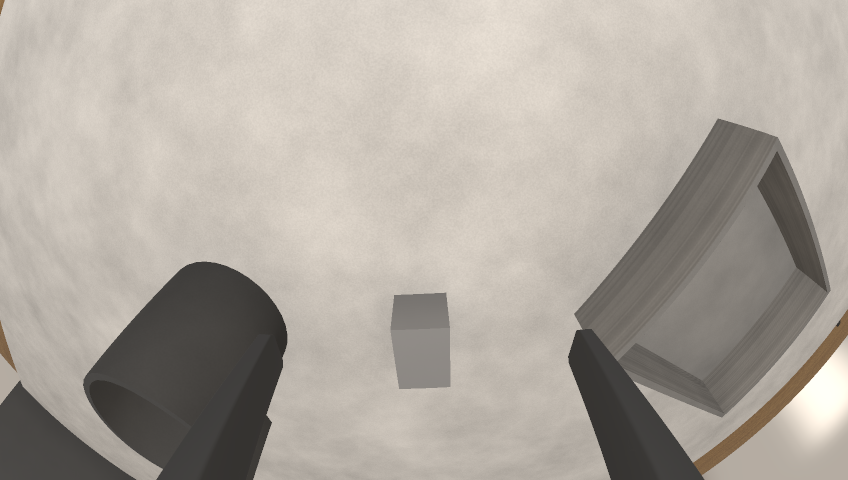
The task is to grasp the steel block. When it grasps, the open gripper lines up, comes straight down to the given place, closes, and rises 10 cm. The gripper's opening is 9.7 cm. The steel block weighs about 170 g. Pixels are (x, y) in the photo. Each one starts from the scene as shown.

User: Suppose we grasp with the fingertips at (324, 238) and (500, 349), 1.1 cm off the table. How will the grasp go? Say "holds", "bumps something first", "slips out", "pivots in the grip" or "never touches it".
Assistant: slips out

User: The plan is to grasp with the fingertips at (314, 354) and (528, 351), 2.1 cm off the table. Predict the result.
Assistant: It's held firmly, and lifts cleanly.

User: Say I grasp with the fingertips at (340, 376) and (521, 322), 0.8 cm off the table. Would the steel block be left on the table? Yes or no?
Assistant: No
